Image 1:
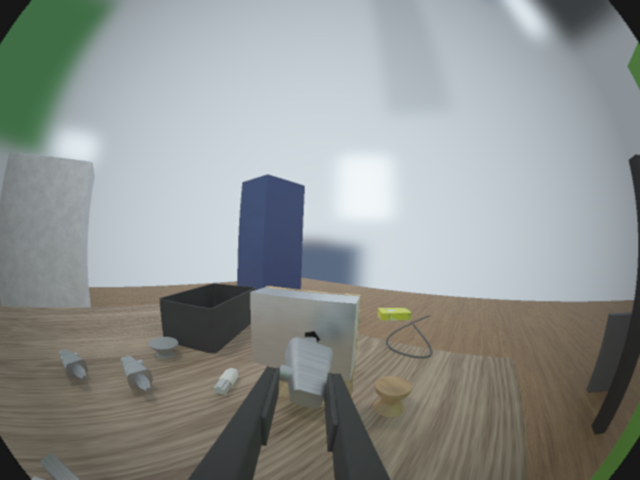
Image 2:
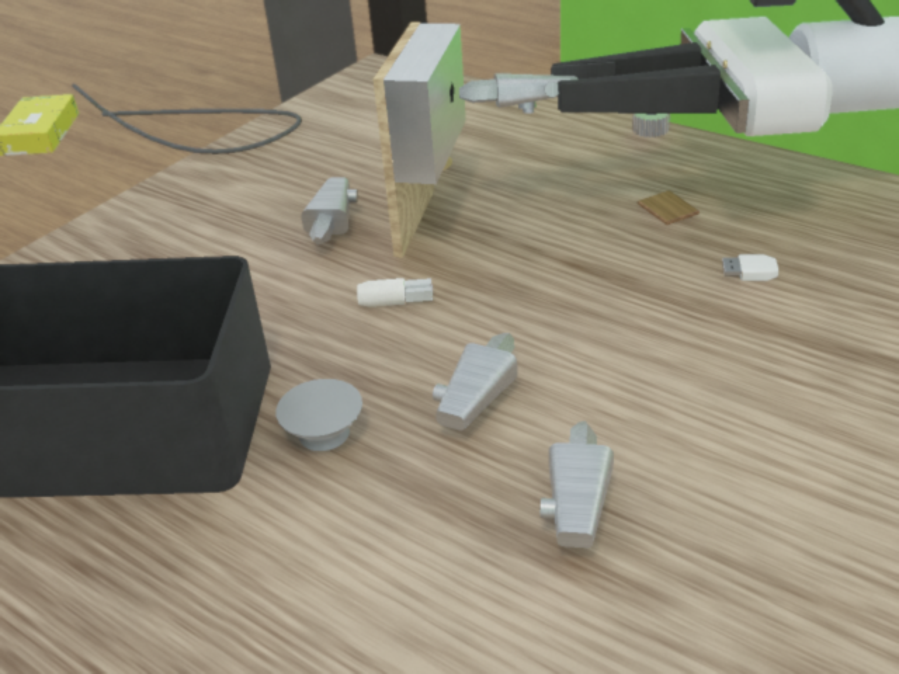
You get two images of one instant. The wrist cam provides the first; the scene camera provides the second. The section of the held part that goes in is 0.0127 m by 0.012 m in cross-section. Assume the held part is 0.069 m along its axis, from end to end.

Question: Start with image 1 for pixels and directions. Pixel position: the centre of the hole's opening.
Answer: (311, 338)
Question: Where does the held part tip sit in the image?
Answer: (309, 340)
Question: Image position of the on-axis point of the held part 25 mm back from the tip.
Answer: (308, 356)
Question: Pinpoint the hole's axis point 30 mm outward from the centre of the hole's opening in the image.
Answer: (297, 355)
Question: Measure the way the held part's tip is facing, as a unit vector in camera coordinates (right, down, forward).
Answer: [-0.02, 0.01, 1.00]
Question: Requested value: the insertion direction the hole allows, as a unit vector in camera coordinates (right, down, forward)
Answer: [0.26, 0.04, 0.97]
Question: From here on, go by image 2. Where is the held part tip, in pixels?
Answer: (459, 93)
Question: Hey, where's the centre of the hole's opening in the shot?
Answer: (451, 93)
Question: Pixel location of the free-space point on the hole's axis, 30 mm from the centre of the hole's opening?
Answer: (502, 94)
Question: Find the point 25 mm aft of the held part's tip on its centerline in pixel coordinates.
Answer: (502, 90)
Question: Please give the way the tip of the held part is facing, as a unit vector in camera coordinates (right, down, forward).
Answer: [-1.00, 0.08, -0.02]
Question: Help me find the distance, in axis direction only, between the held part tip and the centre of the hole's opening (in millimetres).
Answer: 4.4
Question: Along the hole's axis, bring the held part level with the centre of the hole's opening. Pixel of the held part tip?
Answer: (451, 93)
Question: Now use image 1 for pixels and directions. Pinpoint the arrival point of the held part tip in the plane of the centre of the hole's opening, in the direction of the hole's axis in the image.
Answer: (311, 338)
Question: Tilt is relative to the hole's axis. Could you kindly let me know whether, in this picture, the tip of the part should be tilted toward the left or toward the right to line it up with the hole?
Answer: The tip should be tilted toward the right.
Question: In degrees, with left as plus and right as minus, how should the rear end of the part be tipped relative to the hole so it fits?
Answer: +16°
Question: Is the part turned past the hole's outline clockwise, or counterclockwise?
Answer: clockwise
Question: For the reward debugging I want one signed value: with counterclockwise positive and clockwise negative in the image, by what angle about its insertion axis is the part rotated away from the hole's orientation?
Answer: -18°
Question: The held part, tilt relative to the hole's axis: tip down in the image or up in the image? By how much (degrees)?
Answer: 1° up
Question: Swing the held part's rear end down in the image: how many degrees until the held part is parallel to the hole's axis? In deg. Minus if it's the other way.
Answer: -1
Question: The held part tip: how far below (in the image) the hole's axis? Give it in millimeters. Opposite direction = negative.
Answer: 0.0
